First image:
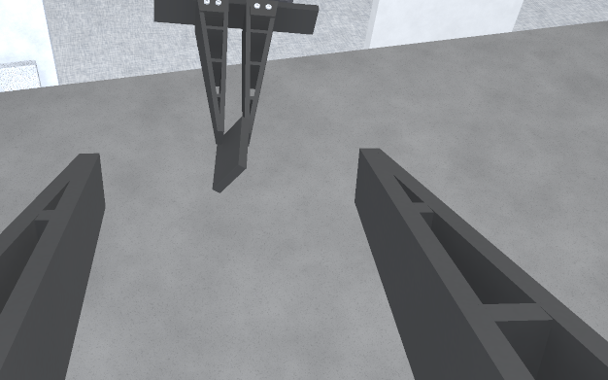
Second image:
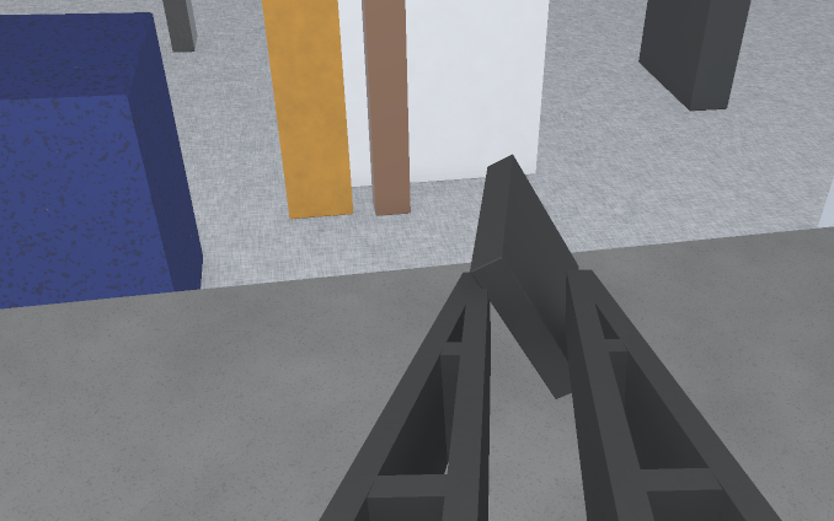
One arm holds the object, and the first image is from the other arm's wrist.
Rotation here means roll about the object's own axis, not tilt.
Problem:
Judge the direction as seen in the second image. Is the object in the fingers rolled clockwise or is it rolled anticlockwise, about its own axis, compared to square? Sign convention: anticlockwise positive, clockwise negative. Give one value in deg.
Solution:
28.4
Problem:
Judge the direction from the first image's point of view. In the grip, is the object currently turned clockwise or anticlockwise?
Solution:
Clockwise
